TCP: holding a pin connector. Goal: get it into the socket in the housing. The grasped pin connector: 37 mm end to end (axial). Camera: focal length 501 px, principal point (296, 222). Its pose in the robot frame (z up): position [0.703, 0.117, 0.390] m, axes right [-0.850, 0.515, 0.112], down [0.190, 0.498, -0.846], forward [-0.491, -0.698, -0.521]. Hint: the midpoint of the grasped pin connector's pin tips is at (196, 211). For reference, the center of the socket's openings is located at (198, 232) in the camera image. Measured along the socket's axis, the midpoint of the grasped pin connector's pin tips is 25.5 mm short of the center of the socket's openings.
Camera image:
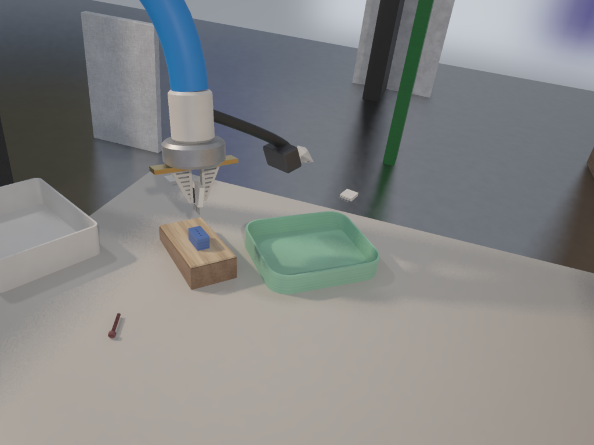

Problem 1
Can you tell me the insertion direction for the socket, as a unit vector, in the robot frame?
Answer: [0.00, 0.08, -1.00]
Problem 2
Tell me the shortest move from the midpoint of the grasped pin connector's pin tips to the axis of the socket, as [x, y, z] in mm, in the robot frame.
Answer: [0.0, 6.3, 0.5]
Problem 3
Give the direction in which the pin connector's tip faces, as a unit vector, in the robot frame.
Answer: [0.10, 0.06, -0.99]
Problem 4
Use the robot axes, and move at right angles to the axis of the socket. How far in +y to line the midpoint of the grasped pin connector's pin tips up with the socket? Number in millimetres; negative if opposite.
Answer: 6
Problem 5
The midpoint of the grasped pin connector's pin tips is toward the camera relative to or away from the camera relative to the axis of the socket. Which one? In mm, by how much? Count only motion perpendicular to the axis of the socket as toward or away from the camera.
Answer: Unclear from this view: probably between 2 mm away and 13 mm away. A closer look or another angle would help.
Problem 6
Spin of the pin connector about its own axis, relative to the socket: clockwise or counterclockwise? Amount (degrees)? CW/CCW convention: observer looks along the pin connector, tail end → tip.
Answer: Unclear from this view: probably between 13 degrees clockwise and 20 degrees counterclockwise. A closer look or another angle would help.
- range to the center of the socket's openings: 63.0 cm
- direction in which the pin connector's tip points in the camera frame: [-0.16, 0.89, 0.43]
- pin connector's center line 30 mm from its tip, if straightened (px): (195, 189)
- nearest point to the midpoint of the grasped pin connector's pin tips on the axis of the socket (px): (198, 214)
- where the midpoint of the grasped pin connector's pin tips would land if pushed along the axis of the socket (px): (196, 230)
